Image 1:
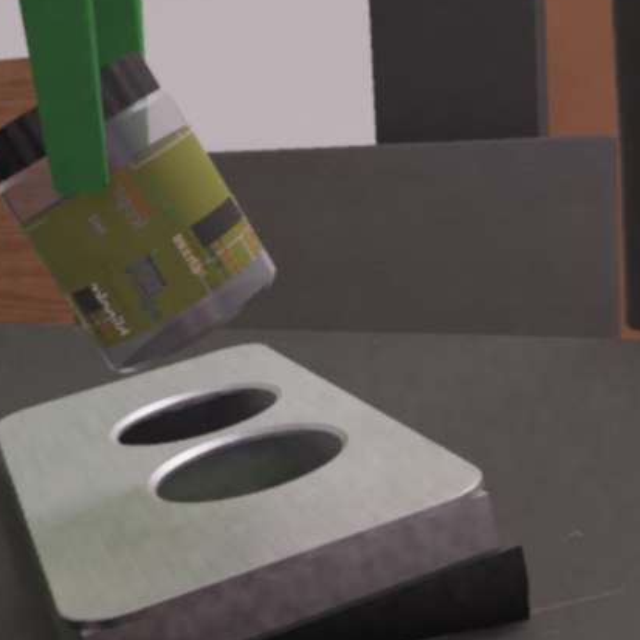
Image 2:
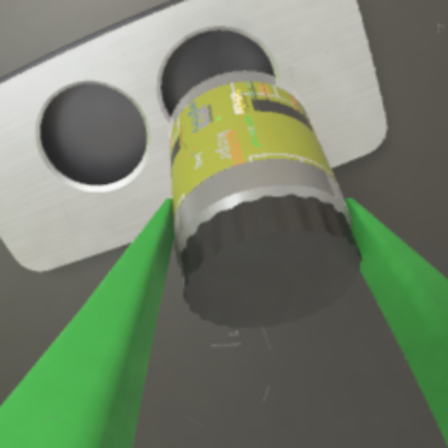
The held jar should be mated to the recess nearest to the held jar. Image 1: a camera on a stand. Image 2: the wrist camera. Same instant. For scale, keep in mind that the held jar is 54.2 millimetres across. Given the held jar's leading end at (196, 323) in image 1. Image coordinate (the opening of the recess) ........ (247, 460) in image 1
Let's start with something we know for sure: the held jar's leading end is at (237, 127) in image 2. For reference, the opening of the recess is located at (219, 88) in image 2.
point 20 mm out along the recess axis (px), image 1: (231, 396)
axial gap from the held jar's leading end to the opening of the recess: 44 mm
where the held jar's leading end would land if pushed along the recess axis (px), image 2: (226, 95)
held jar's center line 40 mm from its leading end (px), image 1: (121, 202)
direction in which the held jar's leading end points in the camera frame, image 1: [0.50, 0.84, 0.21]
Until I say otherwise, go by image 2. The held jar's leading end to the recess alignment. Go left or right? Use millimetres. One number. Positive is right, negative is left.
-2
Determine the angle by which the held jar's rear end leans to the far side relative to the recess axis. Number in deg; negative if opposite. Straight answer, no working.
17
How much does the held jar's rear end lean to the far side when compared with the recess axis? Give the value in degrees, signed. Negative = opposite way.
17
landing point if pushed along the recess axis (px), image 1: (234, 467)
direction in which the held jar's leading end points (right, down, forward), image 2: [-0.13, -0.64, 0.76]
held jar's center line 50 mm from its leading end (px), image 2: (260, 225)
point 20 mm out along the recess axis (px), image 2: (223, 100)
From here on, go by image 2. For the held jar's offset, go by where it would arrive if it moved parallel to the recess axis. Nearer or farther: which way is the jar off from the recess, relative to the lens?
Farther
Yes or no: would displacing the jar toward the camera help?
Yes
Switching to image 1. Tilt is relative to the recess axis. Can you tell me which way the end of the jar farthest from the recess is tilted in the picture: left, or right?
Left
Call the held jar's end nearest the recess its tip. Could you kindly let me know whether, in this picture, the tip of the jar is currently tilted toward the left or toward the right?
The tip is tilted toward the right.
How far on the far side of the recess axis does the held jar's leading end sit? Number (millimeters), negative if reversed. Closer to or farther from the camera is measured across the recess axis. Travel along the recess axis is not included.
-3
